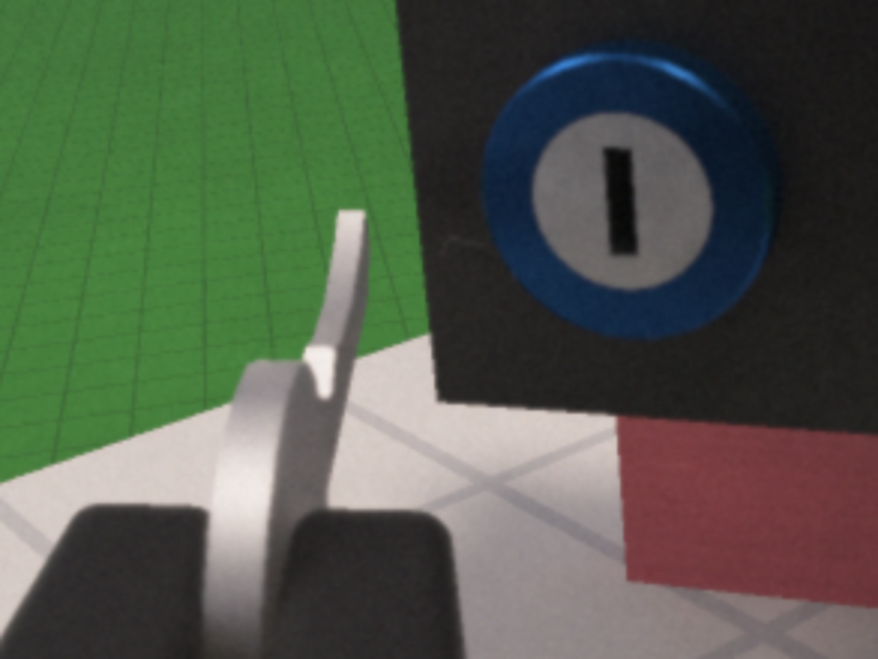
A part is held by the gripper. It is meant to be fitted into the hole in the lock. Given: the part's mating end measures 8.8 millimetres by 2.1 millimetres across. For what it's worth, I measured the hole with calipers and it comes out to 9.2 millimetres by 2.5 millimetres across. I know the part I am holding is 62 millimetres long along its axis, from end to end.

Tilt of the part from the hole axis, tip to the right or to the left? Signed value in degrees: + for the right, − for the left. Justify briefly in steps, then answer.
Tip at (357, 240)
50 mm back along its center line: (267, 620)
If it were straight, that would be at (18, 520)
The difference has a component of 226.2 px to the right
At about 14.98 px/mm, that's 226.2 / 14.98 = 15.1 mm
Its back end leans asin(15.1 / 50) = 18° that way, so its tip points to the left
Answer: -18

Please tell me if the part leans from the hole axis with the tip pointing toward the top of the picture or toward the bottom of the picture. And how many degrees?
6 degrees up

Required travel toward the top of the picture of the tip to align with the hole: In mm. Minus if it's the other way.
5.4

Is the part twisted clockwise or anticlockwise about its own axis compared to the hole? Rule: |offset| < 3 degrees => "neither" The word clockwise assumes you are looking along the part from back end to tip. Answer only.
clockwise

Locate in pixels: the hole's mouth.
(621, 202)

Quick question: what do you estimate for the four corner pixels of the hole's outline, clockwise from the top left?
(602, 147), (632, 147), (639, 256), (610, 255)

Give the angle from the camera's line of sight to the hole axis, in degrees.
25

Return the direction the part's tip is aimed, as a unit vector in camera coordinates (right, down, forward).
[0.05, -0.46, 0.89]

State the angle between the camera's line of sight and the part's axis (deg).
28

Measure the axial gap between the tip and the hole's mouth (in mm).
2.5

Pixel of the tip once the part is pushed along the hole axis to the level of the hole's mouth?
(369, 230)

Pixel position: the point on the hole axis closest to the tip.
(612, 212)
